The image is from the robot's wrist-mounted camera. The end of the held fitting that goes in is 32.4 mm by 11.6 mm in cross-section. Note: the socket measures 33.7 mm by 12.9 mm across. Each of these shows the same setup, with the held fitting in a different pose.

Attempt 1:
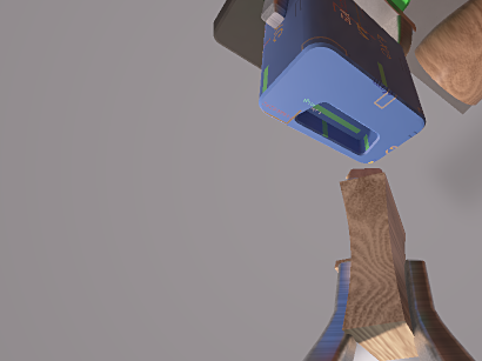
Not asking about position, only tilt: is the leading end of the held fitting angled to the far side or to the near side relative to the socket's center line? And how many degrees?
far side, 5°
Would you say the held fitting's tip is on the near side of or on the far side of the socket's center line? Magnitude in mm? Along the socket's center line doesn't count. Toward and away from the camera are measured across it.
far side, 9 mm
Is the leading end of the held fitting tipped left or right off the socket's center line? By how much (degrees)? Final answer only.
right, 3°
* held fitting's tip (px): x=374, y=191
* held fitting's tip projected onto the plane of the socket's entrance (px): x=366, y=143

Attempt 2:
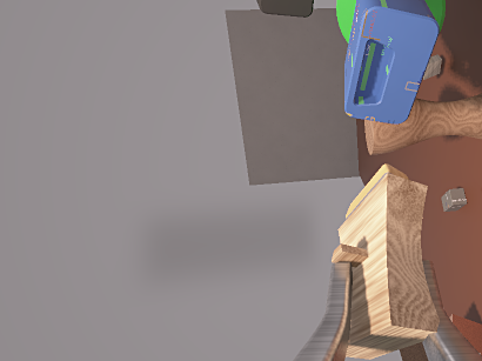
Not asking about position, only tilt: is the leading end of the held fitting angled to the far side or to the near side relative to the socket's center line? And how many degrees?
near side, 7°
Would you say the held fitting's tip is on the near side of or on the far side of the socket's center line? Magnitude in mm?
far side, 9 mm
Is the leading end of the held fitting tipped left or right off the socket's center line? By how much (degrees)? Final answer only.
right, 5°
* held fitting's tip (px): x=378, y=190
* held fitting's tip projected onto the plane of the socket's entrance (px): x=368, y=93

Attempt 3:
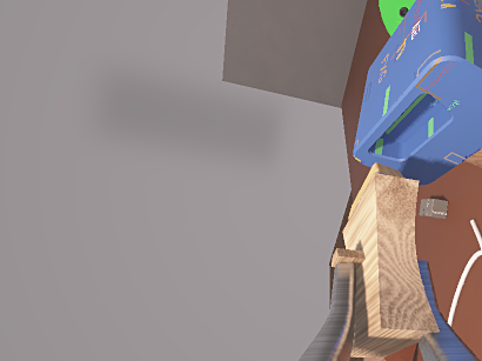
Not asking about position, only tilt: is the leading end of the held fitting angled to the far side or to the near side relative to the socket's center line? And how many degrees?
far side, 4°
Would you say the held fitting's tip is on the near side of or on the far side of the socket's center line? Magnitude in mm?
far side, 18 mm
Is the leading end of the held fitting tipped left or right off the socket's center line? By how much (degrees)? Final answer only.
left, 8°
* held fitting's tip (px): x=375, y=188
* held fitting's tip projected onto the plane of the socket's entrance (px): x=379, y=162

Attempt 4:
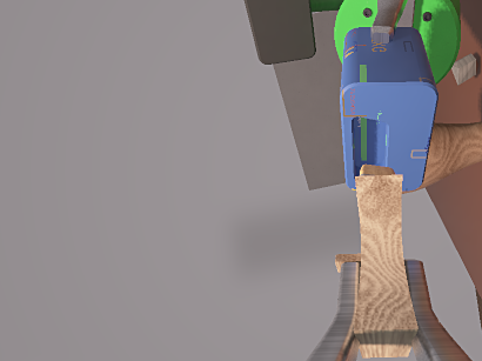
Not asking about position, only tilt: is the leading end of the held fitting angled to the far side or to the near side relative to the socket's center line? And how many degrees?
near side, 7°
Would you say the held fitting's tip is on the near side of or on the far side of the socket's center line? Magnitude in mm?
near side, 2 mm
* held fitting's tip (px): x=378, y=188
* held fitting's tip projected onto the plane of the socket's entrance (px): x=376, y=147

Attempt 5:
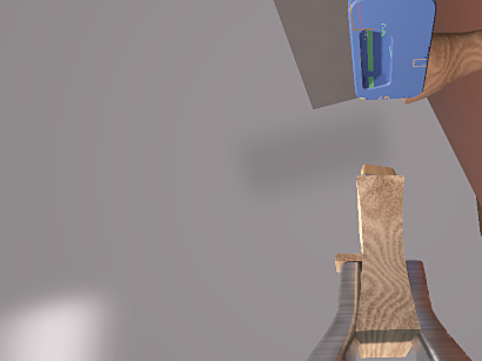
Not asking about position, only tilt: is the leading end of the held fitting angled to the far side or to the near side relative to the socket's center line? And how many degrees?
far side, 8°
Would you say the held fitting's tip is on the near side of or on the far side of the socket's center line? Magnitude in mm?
near side, 2 mm
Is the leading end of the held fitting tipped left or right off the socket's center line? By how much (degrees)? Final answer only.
right, 1°
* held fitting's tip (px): x=378, y=188
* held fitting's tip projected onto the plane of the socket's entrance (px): x=370, y=59

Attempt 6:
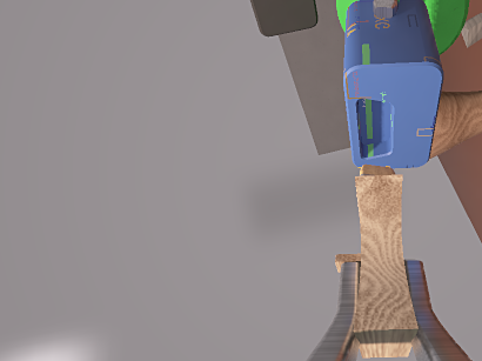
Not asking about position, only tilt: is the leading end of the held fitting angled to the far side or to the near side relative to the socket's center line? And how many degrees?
0°
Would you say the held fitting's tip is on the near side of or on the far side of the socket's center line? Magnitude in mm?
0 mm
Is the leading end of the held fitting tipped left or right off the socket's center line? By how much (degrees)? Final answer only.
0°
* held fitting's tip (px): x=378, y=188
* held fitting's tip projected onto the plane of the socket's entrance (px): x=375, y=131

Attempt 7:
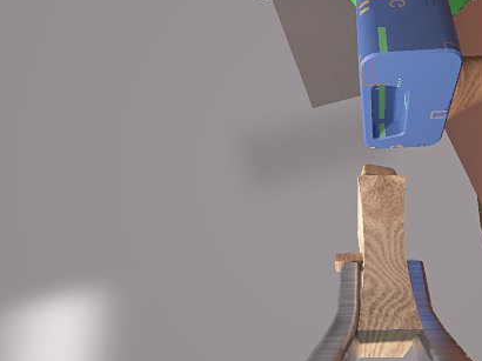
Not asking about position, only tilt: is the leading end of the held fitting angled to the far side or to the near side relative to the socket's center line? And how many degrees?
far side, 9°
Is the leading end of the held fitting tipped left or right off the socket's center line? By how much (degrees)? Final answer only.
right, 1°
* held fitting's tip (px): x=377, y=188
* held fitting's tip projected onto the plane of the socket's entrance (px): x=373, y=116

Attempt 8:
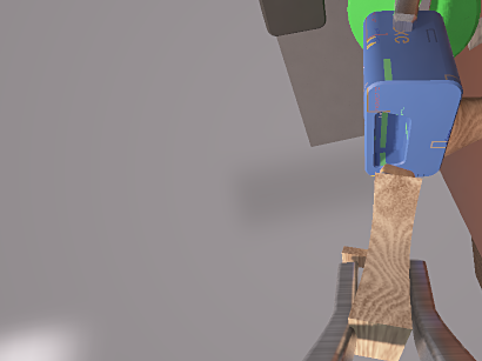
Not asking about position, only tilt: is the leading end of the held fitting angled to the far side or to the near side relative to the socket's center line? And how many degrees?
far side, 5°
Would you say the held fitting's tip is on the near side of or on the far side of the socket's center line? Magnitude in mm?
near side, 4 mm
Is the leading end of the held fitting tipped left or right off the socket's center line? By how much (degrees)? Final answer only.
right, 10°
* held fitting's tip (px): x=396, y=191
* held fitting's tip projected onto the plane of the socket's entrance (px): x=391, y=135
